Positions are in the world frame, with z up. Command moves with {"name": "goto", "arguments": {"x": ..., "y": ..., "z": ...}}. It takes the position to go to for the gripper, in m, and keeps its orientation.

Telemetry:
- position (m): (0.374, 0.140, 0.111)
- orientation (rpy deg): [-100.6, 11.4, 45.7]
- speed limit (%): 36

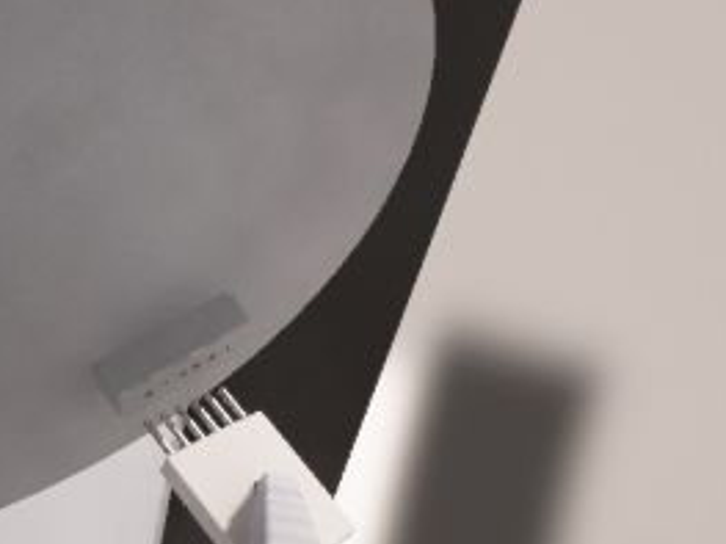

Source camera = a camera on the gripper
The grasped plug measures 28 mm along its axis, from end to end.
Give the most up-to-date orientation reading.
[-100.6, 11.4, 45.7]
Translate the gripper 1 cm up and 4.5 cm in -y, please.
{"name": "goto", "arguments": {"x": 0.374, "y": 0.095, "z": 0.121}}
